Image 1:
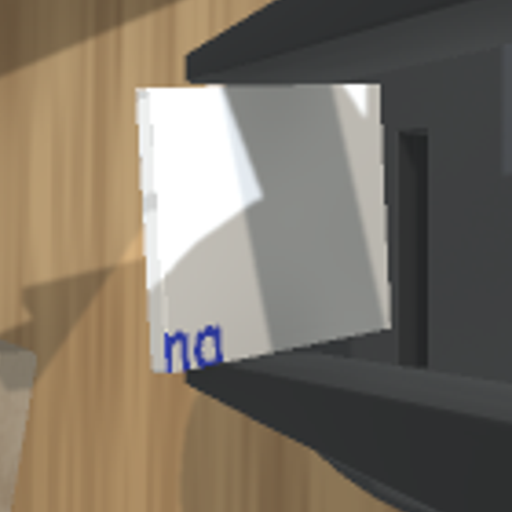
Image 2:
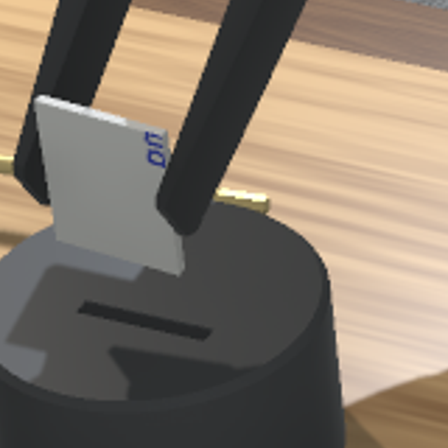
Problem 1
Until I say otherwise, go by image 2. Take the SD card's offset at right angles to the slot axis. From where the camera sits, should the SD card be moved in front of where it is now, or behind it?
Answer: in front

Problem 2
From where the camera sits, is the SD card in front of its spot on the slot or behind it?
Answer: behind

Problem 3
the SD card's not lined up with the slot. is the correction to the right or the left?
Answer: to the right

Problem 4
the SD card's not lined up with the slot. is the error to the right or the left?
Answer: to the left

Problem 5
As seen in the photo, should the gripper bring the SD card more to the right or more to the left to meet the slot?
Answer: It should bring it more to the right.

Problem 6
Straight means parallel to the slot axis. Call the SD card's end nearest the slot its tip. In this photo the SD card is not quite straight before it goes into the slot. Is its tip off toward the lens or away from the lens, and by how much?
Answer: Away from the lens, 8°

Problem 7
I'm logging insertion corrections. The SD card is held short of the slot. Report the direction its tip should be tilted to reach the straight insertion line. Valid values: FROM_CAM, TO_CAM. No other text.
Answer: TO_CAM

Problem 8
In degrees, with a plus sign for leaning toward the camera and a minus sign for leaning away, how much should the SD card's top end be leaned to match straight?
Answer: -8°
